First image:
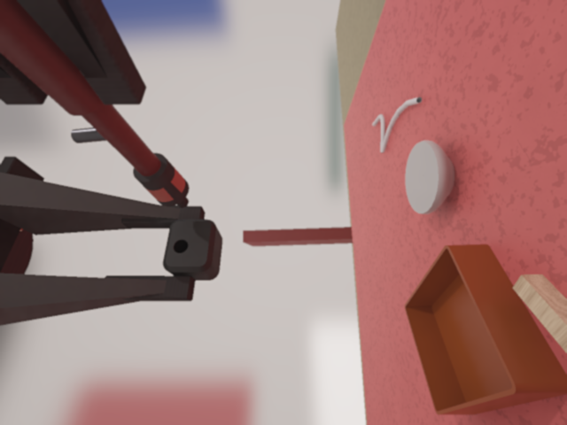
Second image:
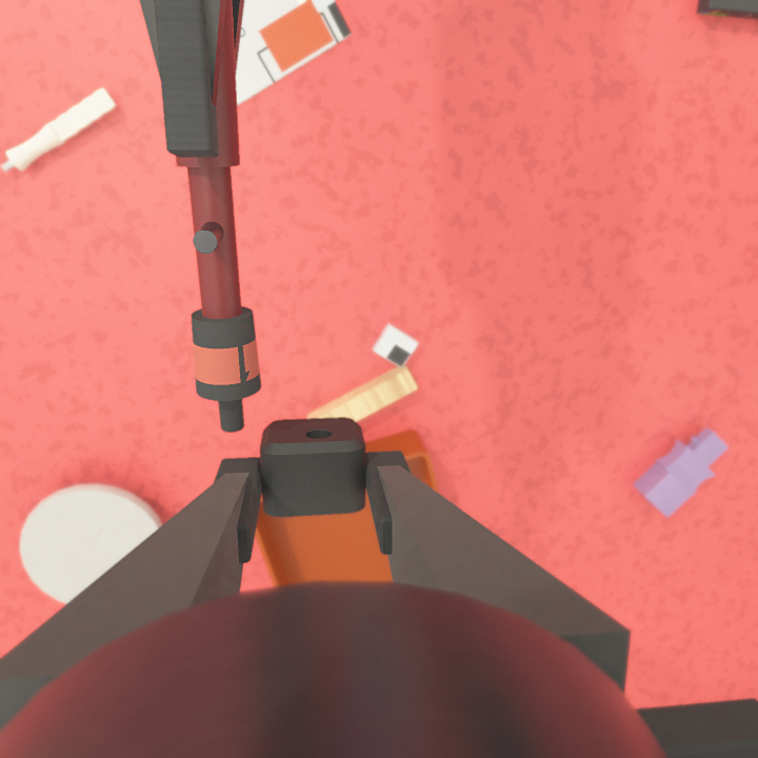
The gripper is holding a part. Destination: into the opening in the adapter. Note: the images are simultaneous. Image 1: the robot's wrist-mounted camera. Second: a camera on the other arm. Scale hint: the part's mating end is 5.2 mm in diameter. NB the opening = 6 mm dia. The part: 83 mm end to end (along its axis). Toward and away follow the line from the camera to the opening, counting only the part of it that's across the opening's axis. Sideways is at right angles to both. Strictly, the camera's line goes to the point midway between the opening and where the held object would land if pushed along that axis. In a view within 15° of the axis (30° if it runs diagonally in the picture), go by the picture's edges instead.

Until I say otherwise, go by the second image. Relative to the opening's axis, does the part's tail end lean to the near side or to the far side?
Near side
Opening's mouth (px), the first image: x=180, y=246
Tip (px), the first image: x=183, y=202
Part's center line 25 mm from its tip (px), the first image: x=152, y=169
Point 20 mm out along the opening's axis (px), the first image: x=161, y=226
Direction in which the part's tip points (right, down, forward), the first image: [0.13, 0.45, 0.88]
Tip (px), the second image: x=232, y=427
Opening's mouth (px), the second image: x=318, y=433
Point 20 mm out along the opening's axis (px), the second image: x=316, y=348
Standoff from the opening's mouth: 2.7 mm
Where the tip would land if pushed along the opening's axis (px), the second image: x=233, y=439
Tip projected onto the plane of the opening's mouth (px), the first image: x=185, y=205
